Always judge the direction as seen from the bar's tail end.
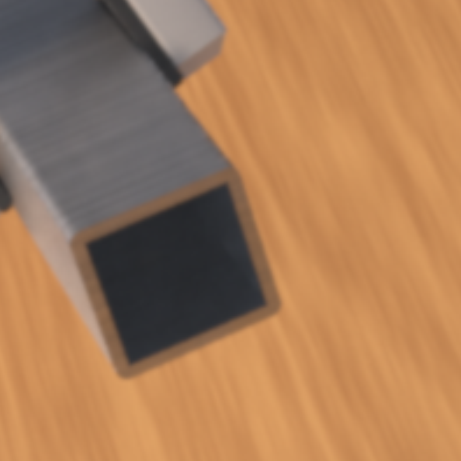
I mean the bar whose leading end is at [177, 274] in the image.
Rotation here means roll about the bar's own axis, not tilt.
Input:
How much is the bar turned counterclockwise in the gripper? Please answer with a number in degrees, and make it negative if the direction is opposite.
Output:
15
